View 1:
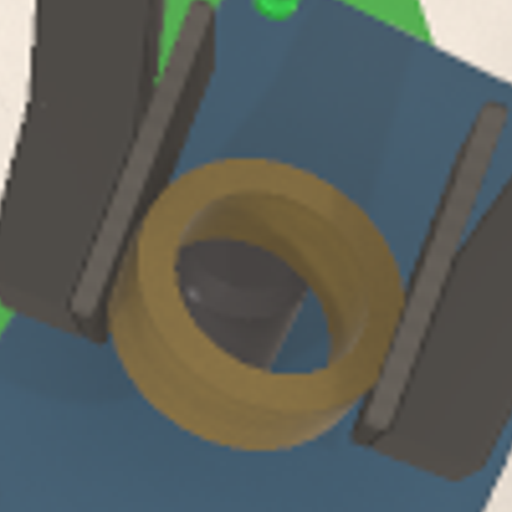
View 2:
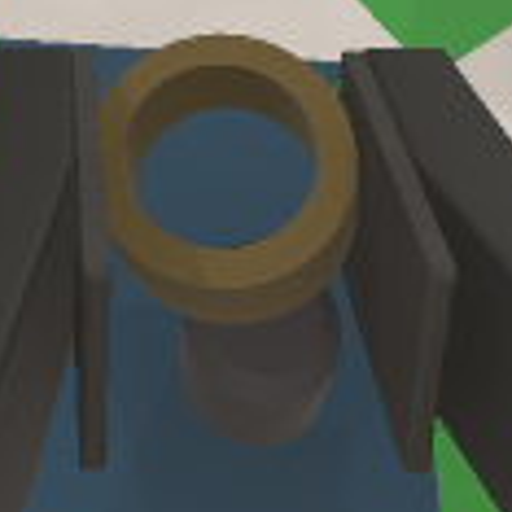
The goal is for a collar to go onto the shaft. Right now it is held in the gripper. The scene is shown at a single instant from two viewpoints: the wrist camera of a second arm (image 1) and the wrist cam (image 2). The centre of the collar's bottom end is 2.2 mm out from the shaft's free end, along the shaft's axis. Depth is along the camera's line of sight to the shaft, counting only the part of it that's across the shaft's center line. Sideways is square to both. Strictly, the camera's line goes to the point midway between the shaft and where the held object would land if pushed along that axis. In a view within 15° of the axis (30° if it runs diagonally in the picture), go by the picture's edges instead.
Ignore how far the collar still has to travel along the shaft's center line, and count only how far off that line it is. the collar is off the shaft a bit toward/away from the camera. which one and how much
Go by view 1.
toward, 10.6 mm

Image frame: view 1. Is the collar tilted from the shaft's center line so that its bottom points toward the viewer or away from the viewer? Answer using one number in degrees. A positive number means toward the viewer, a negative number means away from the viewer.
-1.0

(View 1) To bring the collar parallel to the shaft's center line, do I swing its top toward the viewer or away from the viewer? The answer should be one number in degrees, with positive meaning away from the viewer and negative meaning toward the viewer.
1.0

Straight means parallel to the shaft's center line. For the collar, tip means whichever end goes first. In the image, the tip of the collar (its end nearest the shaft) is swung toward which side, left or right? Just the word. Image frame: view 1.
left

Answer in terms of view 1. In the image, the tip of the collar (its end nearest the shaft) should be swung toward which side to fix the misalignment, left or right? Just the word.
right
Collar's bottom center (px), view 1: (237, 325)
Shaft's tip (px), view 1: (244, 241)
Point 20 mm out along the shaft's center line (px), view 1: (297, 116)
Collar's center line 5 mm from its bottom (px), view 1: (256, 300)
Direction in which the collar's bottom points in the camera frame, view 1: [-0.23, 0.47, 0.86]
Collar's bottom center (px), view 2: (227, 192)
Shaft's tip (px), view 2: (263, 314)
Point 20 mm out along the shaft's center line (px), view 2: (282, 228)
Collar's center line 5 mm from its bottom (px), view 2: (222, 170)
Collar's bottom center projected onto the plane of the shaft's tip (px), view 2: (226, 202)
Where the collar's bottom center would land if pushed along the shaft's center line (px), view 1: (231, 337)
